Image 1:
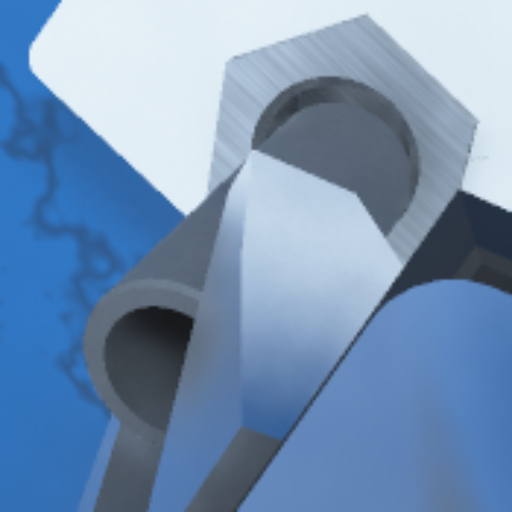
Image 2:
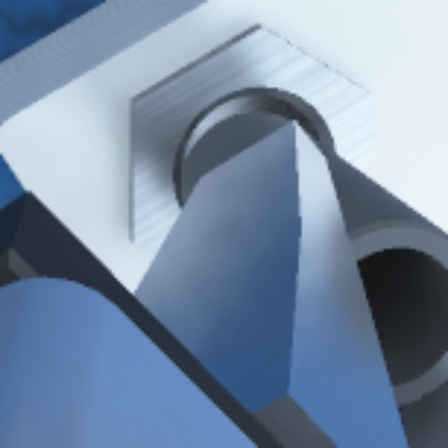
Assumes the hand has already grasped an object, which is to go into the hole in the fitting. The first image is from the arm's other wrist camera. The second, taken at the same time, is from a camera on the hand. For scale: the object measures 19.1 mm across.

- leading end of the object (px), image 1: (338, 174)
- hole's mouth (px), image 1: (333, 163)
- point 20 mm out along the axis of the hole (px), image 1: (286, 217)
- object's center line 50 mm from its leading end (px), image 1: (175, 365)
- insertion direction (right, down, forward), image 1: [0.35, -0.43, 0.83]
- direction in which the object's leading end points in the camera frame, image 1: [0.39, -0.46, 0.79]
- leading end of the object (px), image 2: (252, 183)
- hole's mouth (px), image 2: (256, 170)
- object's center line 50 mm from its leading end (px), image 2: (386, 314)
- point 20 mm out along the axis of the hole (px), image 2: (304, 221)
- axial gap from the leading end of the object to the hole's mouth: 2.2 mm
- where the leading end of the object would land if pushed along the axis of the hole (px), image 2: (248, 178)
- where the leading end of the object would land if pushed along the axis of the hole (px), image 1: (343, 169)
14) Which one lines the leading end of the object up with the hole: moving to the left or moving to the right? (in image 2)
right
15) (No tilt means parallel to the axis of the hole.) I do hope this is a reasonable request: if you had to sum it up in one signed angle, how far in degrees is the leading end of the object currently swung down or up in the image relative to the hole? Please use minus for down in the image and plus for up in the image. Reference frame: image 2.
-4°
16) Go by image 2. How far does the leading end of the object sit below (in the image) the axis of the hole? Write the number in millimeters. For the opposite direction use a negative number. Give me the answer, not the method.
+1.0
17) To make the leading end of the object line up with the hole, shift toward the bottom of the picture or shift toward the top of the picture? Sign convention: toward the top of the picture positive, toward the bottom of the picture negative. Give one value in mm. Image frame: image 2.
+1.0
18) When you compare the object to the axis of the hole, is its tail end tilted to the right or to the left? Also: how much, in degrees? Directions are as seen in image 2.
left, 2°
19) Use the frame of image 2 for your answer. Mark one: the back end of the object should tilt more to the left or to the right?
right
